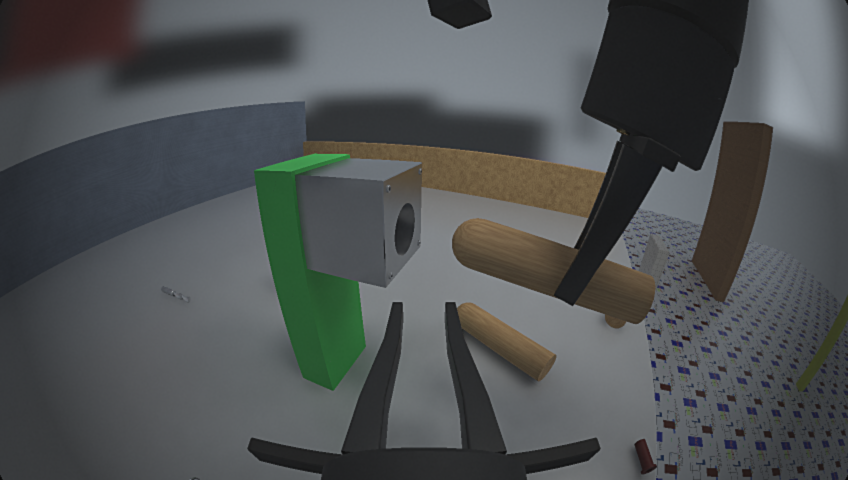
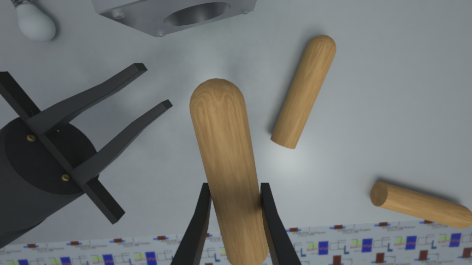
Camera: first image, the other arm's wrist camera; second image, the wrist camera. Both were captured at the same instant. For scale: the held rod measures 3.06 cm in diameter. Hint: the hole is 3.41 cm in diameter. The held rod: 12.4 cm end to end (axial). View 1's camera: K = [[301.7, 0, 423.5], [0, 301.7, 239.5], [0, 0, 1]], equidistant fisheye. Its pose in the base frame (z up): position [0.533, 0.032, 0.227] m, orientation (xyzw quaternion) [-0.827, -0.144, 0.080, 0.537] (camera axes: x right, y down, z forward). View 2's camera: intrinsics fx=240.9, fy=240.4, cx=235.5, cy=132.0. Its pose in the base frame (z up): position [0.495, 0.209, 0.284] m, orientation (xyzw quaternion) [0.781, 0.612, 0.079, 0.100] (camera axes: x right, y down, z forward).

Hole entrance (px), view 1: (405, 229)
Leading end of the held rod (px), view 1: (453, 236)
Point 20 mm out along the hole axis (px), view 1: (435, 234)
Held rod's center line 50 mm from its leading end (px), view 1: (533, 262)
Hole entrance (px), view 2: (197, 15)
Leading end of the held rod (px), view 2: (212, 79)
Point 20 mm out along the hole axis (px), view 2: (208, 56)
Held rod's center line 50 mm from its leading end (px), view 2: (229, 161)
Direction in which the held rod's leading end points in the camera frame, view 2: [-0.17, -0.91, -0.38]
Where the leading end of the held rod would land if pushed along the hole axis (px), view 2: (194, 15)
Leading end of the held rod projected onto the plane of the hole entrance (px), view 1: (404, 228)

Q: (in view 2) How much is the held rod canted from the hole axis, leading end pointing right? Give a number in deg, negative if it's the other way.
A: 3.4

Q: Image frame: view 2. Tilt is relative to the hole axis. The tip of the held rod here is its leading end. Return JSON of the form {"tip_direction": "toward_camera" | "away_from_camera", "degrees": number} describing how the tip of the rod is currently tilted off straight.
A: {"tip_direction": "toward_camera", "degrees": 8.5}

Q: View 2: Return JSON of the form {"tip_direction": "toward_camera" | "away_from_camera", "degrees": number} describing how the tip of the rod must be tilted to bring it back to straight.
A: {"tip_direction": "away_from_camera", "degrees": 8.5}

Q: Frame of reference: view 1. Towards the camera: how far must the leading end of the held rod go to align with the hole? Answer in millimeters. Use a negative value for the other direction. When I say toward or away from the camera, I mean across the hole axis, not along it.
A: -1.5

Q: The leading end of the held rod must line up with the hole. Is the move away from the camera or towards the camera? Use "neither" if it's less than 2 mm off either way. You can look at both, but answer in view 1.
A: neither

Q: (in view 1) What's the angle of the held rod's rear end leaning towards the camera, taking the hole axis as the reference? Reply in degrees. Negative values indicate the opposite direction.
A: 0.6
